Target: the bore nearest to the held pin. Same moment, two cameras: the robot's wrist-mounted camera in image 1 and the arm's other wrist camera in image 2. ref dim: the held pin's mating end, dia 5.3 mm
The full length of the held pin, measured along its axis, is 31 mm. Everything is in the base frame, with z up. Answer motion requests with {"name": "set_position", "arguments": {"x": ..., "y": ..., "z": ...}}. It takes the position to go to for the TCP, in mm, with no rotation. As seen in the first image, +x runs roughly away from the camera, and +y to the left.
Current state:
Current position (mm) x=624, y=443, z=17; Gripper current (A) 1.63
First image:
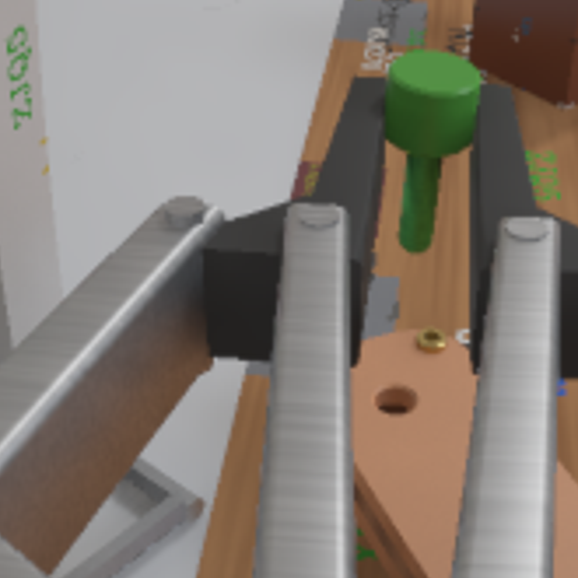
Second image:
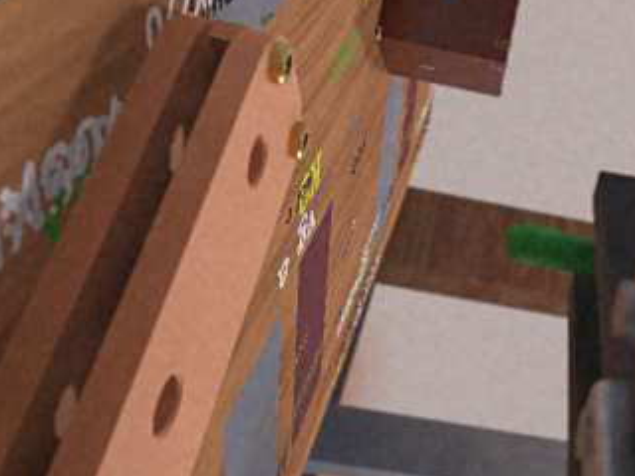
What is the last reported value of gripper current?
1.63 A

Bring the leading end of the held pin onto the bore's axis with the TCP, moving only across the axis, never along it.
{"name": "set_position", "arguments": {"x": 629, "y": 444, "z": 17}}

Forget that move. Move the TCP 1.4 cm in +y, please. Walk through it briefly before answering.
Now at x=624, y=443, z=17
Move by x=0, y=14, z=0
x: 624 + 0 = 624
y: 443 + 14 = 457
z: 17 + 0 = 17
So: {"name": "set_position", "arguments": {"x": 624, "y": 457, "z": 17}}
